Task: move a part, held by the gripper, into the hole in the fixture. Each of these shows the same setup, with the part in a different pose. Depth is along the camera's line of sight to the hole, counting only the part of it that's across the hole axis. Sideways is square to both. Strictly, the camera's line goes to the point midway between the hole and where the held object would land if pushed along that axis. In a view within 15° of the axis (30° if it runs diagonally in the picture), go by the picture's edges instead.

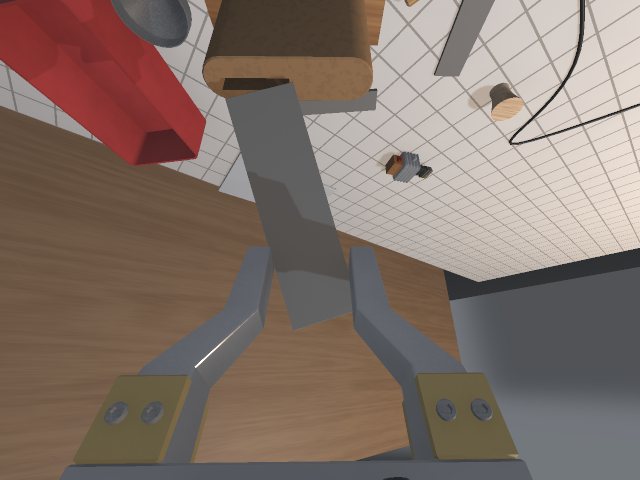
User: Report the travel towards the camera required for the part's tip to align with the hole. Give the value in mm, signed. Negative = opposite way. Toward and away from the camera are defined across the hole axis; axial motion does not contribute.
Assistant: -3
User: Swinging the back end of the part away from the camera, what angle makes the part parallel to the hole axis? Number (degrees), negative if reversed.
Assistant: -19
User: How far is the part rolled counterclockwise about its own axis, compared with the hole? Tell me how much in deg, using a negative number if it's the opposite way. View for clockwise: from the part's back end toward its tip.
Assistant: 0
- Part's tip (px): (260, 92)
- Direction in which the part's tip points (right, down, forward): [-0.28, -0.96, -0.01]

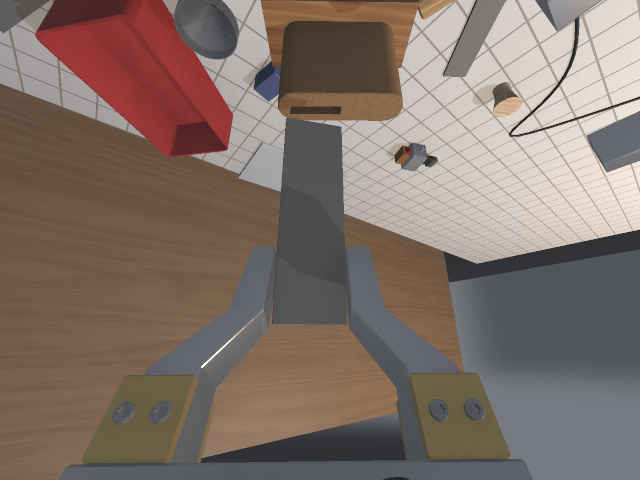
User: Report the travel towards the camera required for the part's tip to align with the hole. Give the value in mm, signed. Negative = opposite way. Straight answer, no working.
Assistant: -13
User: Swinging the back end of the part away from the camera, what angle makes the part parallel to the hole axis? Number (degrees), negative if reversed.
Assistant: 0
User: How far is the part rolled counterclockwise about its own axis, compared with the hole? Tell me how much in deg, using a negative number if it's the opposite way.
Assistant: -12
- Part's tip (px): (313, 124)
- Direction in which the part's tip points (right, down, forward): [0.00, -0.93, 0.38]

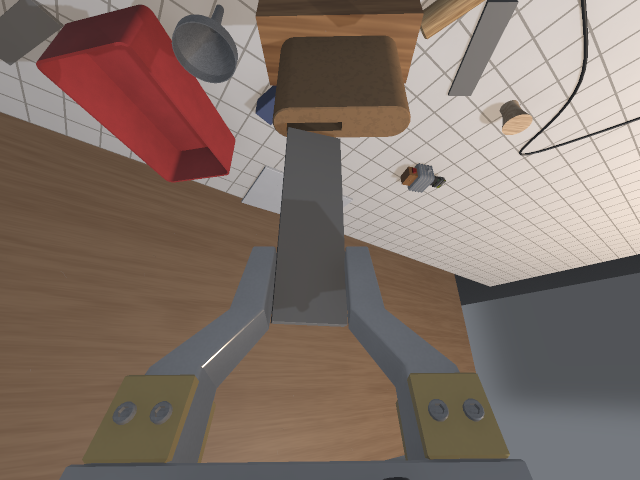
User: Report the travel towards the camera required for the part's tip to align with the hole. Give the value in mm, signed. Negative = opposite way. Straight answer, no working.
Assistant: +3
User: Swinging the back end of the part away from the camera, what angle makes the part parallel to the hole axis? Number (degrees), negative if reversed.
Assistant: +1
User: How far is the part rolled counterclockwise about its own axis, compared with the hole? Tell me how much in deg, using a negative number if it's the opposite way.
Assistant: -17
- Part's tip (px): (314, 135)
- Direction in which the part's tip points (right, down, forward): [-0.01, -0.88, 0.47]

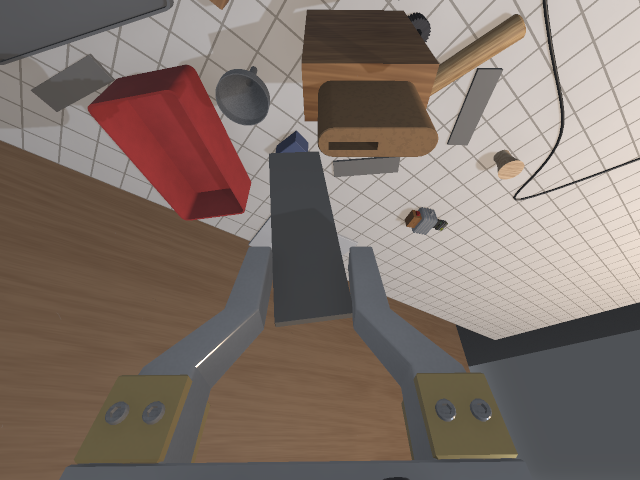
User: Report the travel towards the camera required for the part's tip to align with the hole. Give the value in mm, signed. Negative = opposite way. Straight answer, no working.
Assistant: -2
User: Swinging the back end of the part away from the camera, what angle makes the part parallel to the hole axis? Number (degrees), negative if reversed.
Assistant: 0
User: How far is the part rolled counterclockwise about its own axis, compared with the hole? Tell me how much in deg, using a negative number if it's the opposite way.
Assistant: -3
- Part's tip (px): (294, 155)
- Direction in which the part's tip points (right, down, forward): [-0.15, -0.78, 0.61]
